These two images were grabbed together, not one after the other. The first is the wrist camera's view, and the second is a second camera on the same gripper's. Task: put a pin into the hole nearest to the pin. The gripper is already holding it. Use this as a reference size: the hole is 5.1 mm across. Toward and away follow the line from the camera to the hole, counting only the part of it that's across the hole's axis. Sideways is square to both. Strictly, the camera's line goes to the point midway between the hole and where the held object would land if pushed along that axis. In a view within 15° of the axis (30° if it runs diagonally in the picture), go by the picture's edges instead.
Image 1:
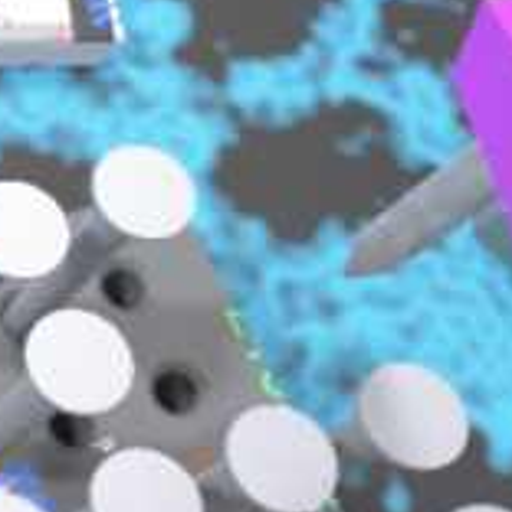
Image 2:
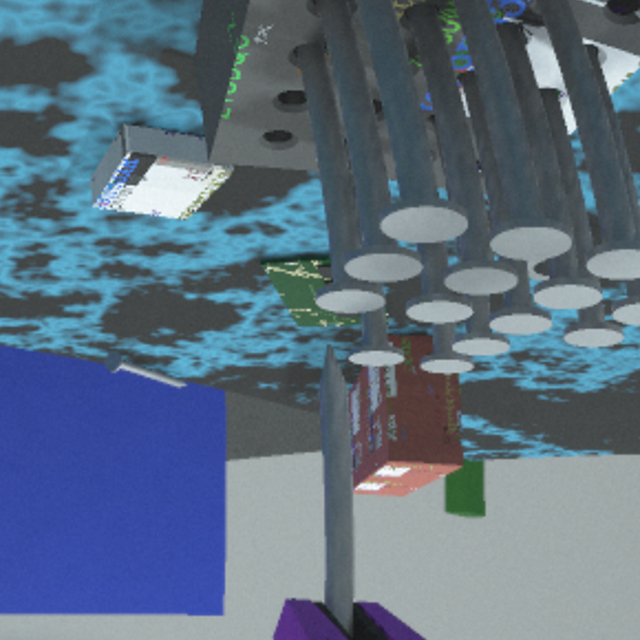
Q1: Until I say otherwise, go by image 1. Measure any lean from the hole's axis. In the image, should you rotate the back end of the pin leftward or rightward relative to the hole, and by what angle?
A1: Rightward, 2.0°
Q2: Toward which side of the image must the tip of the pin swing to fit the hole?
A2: Left
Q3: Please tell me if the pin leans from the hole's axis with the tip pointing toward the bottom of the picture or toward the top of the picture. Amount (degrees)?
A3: Down, 0.1°
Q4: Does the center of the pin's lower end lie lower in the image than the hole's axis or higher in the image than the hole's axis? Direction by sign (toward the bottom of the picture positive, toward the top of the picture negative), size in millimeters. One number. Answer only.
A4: 0.4
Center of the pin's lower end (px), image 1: [345, 275]
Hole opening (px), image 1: [178, 390]
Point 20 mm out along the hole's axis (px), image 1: [255, 336]
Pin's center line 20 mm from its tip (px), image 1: [462, 187]
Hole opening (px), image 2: [294, 101]
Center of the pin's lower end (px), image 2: [329, 344]
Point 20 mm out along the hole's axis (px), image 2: [312, 217]
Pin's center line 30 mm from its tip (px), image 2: [339, 561]
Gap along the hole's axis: 39.4 mm
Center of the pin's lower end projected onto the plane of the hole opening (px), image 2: [298, 101]
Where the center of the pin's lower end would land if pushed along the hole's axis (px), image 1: [175, 394]
